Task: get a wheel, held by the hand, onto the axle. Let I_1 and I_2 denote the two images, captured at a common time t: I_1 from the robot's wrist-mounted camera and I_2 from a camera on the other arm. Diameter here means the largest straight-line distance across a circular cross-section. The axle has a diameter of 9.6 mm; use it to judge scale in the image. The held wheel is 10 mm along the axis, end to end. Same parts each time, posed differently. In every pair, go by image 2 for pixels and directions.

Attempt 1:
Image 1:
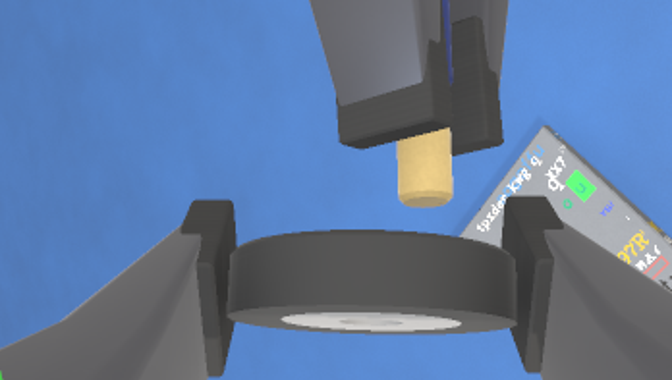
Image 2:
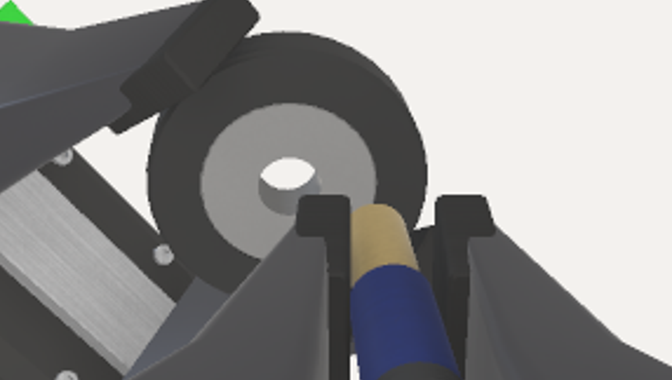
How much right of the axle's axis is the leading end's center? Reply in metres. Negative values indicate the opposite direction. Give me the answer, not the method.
-0.0121

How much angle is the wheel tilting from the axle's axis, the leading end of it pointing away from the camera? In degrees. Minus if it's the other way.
2.0

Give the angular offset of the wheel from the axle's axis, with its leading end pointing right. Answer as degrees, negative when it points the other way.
1.1

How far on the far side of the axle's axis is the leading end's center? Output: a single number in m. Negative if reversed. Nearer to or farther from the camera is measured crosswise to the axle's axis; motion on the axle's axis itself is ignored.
-0.0043
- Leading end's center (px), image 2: x=289, y=187
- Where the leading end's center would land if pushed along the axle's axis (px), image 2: x=291, y=216

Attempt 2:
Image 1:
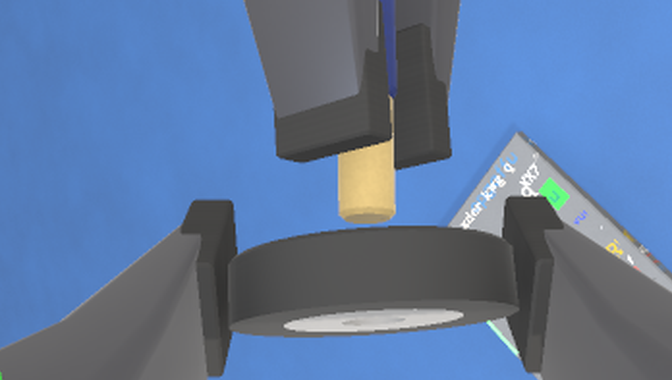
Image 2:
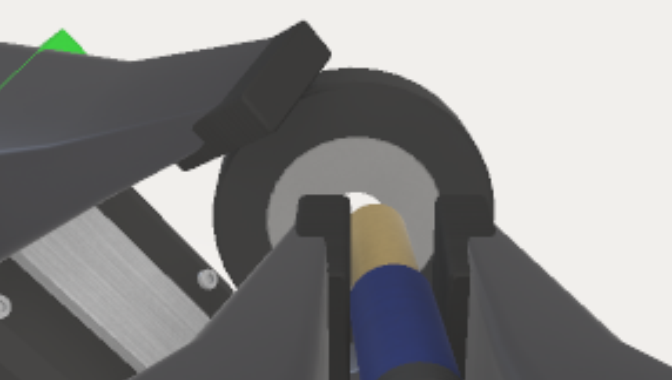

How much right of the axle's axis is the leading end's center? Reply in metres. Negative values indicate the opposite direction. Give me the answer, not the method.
-0.0026

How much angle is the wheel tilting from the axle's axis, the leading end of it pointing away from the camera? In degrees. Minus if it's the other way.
-2.7

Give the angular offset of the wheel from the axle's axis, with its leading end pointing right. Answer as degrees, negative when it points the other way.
-0.6

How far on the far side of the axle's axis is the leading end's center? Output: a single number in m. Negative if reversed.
0.0014
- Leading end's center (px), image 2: x=355, y=222
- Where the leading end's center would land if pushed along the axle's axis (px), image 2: x=359, y=241
